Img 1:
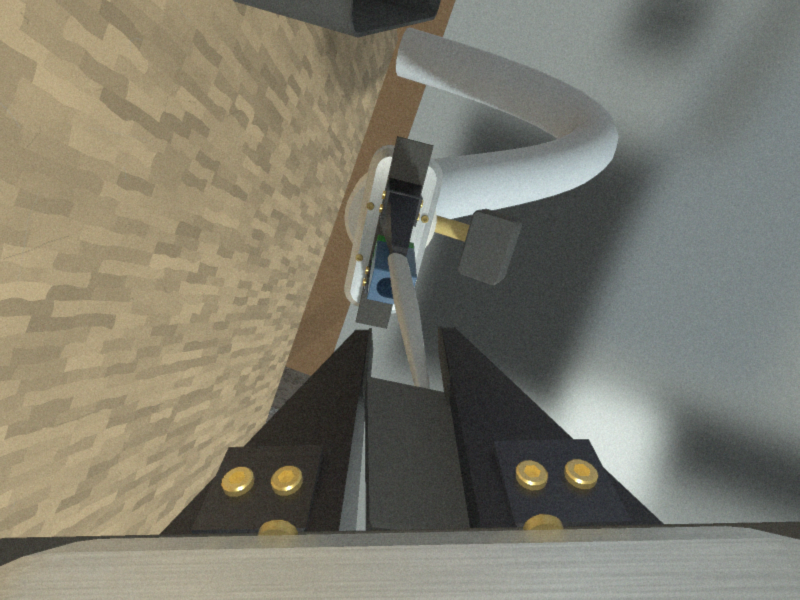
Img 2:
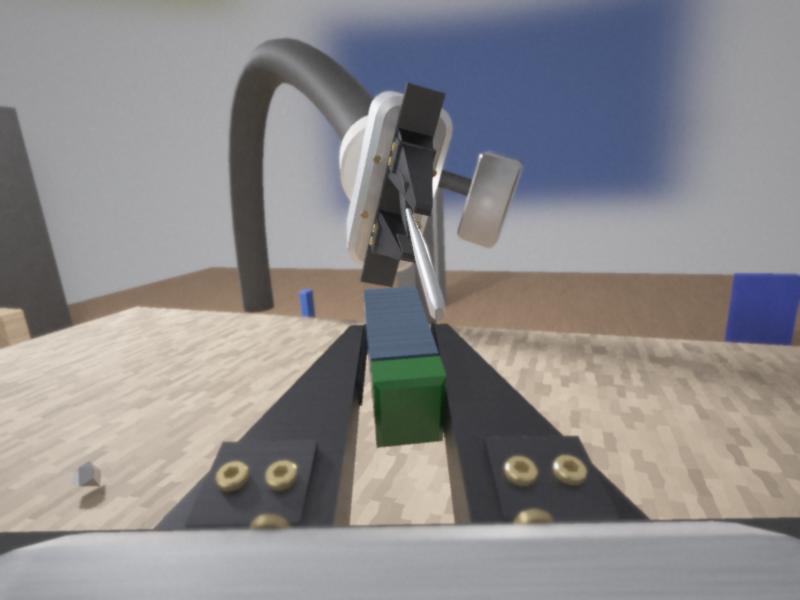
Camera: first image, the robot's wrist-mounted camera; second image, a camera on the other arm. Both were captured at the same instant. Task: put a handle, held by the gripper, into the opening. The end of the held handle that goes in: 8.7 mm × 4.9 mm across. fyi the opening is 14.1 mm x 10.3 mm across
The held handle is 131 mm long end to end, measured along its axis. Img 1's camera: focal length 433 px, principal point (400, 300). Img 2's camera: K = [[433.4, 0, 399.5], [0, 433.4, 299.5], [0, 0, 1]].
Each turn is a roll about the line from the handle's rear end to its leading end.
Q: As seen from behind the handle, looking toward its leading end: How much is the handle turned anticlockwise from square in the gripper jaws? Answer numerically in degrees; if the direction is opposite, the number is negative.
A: -19.1

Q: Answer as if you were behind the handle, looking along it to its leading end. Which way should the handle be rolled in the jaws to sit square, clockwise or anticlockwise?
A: Anticlockwise

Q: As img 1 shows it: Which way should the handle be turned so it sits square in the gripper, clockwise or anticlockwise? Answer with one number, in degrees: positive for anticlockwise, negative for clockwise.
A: 19.1
